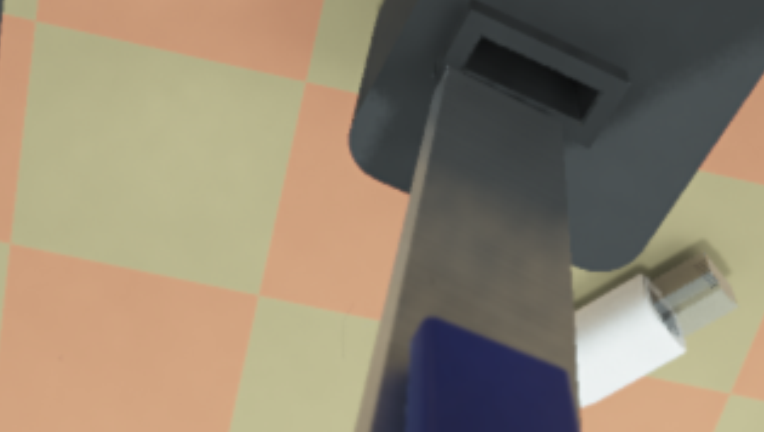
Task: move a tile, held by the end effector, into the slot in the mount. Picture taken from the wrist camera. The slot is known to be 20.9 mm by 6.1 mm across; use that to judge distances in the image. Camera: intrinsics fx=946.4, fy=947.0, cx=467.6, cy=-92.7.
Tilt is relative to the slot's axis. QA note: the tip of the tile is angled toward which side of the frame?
Right
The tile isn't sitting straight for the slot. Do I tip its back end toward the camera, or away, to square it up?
Away
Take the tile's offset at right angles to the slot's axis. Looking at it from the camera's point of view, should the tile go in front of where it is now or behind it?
front
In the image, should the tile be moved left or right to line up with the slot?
Right
